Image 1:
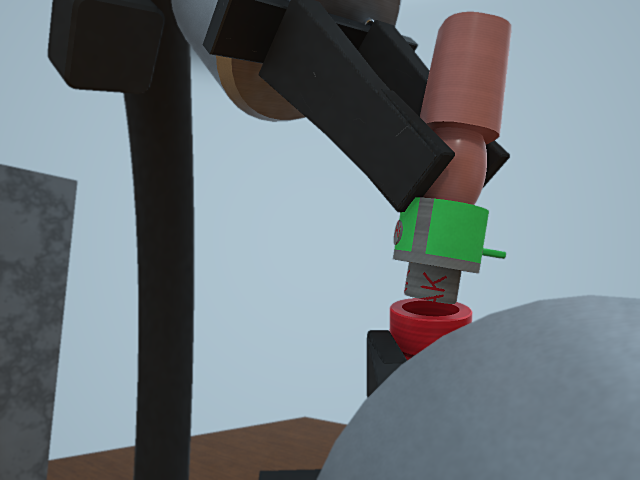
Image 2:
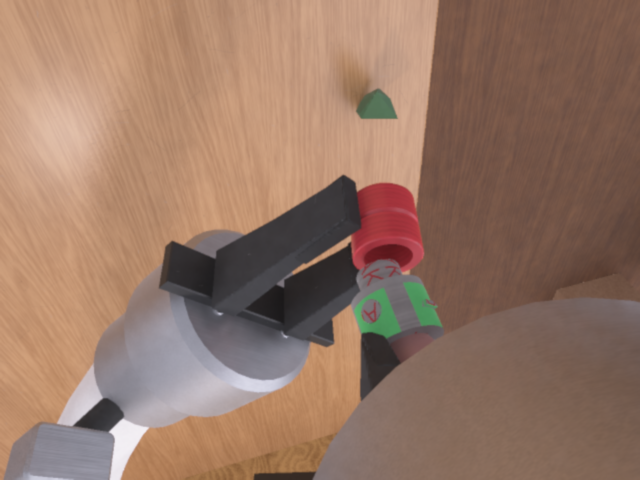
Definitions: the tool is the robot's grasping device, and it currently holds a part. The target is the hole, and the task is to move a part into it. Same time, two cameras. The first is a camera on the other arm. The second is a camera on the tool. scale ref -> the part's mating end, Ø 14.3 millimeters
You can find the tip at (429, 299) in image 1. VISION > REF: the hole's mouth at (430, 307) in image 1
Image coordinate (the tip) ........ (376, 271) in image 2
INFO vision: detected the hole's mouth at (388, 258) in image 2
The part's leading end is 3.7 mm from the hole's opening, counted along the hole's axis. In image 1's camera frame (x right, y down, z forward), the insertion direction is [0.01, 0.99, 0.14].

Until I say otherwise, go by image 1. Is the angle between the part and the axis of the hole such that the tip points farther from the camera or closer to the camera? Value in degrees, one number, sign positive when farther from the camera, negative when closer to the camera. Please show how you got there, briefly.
If it were straight, the part would be seen about 75° from end-on
It's seen about 87° from end-on
Its rear end leans 87 - 75 = 12° farther from the camera, so its tip points closer to the camera
=> -12

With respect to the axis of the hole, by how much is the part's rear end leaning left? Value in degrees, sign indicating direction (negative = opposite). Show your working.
Tip at (429, 299)
50 mm back along its center line: (458, 120)
If it were straight, that would be at (434, 112)
The difference has a component of 25.1 px right
At about 3.84 px/mm, that's 25.1 / 3.84 = 6.5 mm
Its rear end leans asin(6.5 / 50) = 7° that way, so its tip points left
=> -7

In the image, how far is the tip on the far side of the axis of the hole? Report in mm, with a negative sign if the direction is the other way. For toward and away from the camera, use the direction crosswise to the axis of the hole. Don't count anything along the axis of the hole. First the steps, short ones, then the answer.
Image 1: tip at (429, 299), hole at (430, 307)
Image 2: tip at (376, 271), hole at (388, 258)
Let g be the gap along the axis, d the offset away from image 1's camera, and s the offset to the right in image 1
s ≈ -0.3 mm
In image 1 it looks 2.3 mm out along the axis: 0.96 g + 0.27 d = 2.3
In image 2 it looks -4.2 mm across the axis (right is positive): 0.93 d + 0.36 s = -4.2
Solving: g = 3.6 mm, d = -4.4 mm
=> -4.4

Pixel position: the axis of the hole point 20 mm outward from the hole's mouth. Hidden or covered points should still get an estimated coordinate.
(432, 238)

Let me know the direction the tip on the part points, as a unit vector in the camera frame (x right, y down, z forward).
[-0.17, 0.99, -0.02]

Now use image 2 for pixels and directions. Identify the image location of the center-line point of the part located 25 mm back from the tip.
(405, 341)

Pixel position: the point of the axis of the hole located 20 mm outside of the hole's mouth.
(395, 313)

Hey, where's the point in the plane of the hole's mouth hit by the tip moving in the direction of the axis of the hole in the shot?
(375, 261)

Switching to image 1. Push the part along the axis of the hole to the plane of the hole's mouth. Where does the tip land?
(429, 312)
